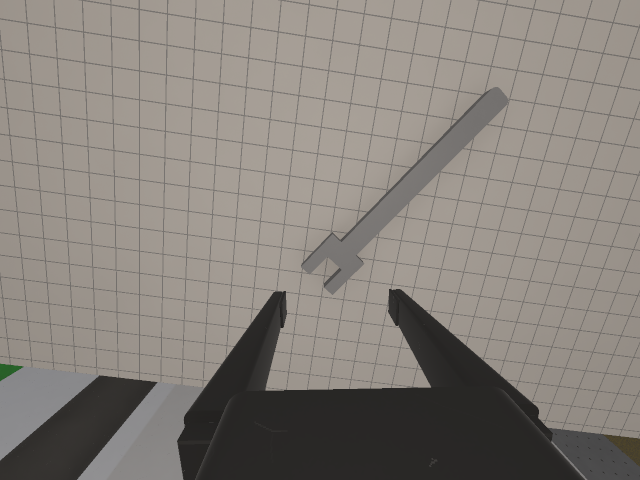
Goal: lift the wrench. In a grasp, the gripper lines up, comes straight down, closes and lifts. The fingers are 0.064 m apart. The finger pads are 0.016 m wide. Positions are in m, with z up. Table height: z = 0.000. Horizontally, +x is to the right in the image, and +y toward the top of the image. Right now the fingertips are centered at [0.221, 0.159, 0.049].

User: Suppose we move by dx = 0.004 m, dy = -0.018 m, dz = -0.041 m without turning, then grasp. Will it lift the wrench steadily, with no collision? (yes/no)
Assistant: no

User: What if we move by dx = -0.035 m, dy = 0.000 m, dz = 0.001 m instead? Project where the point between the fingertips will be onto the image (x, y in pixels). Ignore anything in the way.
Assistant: [282, 302]

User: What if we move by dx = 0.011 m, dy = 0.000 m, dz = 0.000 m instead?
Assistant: [355, 301]

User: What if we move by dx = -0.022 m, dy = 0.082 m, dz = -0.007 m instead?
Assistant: [301, 166]

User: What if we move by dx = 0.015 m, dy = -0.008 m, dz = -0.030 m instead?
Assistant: [355, 294]

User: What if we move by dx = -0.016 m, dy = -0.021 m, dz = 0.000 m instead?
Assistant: [312, 331]

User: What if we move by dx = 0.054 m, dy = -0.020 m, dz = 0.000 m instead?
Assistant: [420, 329]

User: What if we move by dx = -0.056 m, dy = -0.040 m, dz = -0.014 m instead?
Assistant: [256, 346]
